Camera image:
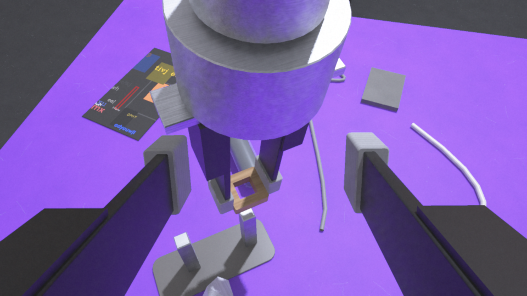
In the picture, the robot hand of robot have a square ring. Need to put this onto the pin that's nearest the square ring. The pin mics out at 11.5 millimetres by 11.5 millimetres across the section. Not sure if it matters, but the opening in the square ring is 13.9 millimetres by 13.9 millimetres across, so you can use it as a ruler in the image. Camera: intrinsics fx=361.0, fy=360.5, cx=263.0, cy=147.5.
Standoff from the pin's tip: 35.5 mm
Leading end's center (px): [244, 192]
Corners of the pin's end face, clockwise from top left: [239, 210], [249, 206], [254, 215], [243, 220]
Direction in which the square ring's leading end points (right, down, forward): [-0.08, 0.50, 0.86]
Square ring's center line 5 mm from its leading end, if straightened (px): [244, 189]
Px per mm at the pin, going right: 1.2

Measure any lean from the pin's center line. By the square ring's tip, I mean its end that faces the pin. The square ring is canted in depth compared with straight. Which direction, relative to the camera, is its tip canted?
Away from the camera
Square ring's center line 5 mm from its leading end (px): [244, 189]
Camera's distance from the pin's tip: 30.6 cm

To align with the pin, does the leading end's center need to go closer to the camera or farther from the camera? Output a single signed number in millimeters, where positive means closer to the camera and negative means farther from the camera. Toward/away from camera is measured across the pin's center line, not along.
-0.7
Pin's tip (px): [246, 213]
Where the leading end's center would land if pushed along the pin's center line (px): [246, 213]
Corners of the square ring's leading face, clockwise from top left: [221, 184], [253, 171], [268, 201], [235, 215]
